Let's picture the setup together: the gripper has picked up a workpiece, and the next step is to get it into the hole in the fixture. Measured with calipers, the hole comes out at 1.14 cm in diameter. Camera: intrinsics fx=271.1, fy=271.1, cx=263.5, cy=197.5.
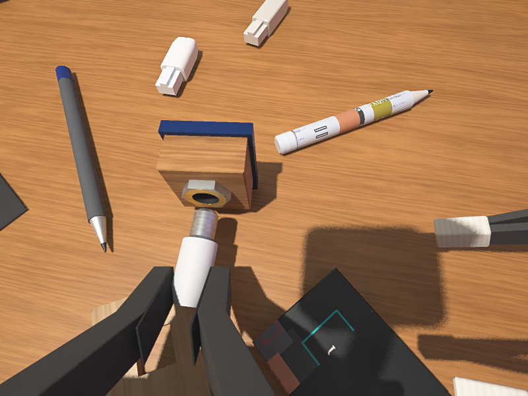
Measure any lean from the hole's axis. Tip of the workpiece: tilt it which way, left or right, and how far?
3.3° to the left

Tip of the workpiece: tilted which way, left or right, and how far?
3.3° to the right

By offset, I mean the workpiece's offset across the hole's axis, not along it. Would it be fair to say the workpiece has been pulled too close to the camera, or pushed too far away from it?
pushed

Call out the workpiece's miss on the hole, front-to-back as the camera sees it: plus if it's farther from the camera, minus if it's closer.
+7.6 mm

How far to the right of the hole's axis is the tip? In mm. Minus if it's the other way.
1.4

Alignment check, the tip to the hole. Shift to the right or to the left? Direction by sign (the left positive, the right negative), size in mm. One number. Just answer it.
1.4

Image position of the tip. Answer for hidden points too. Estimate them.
[207, 211]

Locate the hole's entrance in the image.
[205, 198]

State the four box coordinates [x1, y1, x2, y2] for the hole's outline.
[192, 192, 219, 204]

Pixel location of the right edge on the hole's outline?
[219, 200]

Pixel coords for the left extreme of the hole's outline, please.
[192, 196]

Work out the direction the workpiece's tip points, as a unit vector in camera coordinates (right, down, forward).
[0.12, -0.91, 0.39]
